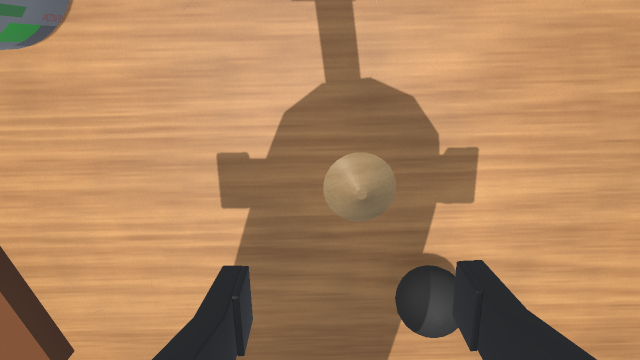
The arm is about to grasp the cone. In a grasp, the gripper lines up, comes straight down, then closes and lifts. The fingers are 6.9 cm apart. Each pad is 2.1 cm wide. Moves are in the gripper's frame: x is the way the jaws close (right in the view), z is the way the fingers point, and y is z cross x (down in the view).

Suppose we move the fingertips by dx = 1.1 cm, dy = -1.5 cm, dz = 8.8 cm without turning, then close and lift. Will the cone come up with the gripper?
No

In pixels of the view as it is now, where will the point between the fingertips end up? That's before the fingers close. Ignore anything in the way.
(359, 174)
